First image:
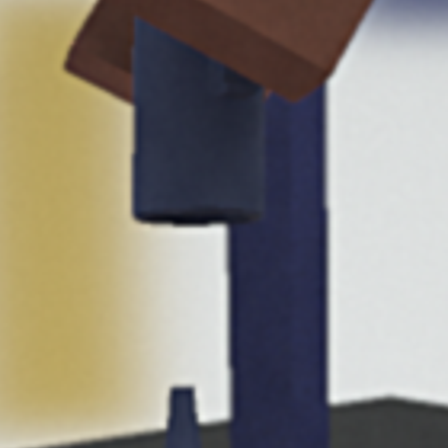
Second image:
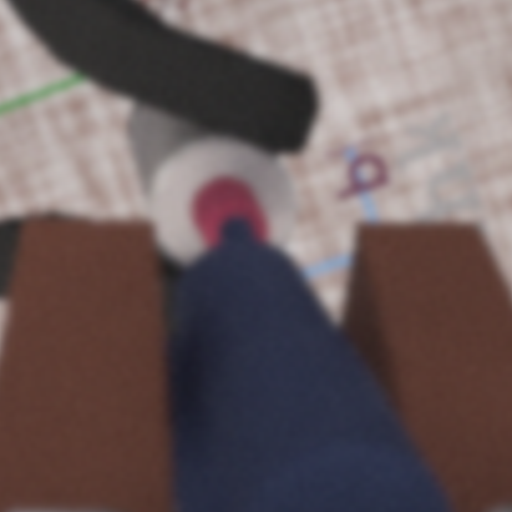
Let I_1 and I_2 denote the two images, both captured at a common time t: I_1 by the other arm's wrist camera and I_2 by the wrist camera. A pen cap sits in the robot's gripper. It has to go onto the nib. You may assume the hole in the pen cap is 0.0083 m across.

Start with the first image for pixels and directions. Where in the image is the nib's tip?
(182, 386)
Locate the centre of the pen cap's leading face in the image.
(198, 219)
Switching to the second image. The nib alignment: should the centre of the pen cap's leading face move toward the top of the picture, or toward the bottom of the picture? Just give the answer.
Up
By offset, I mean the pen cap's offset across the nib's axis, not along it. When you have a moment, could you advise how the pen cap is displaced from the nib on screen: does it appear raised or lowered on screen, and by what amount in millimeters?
Lowered, 1.1 mm
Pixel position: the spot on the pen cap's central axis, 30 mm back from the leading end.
(304, 446)
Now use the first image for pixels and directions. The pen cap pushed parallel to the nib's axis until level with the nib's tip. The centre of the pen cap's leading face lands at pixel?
(200, 387)
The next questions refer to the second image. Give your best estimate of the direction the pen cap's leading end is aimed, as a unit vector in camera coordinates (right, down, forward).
[0.01, -0.34, 0.94]
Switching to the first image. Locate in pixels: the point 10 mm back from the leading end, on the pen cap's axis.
(198, 96)
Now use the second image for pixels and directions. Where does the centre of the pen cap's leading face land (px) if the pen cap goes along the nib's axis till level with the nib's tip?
(224, 262)
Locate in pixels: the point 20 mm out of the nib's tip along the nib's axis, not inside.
(279, 313)
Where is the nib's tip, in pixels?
(246, 250)
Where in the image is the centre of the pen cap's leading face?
(242, 303)
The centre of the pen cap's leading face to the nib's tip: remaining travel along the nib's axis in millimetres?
13.2 mm
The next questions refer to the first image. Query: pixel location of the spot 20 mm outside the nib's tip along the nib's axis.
(180, 138)
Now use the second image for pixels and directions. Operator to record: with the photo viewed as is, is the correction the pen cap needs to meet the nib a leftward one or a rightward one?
Rightward
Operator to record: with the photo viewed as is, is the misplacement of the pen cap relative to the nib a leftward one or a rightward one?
Leftward
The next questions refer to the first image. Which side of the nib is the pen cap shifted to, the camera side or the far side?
The camera side, 1.5 mm.
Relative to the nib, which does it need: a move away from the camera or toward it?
away
